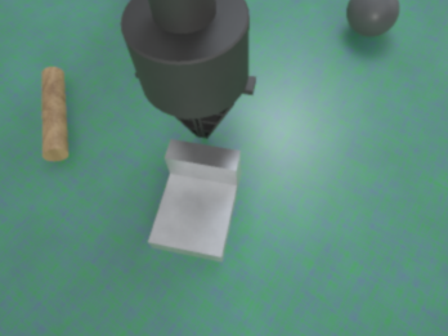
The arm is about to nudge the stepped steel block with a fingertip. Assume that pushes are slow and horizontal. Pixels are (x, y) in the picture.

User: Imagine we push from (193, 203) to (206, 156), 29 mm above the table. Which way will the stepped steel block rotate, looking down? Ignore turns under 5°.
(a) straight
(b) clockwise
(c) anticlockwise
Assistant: a

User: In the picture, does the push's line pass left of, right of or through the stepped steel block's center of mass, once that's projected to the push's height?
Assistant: Through it

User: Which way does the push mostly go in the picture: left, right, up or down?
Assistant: up
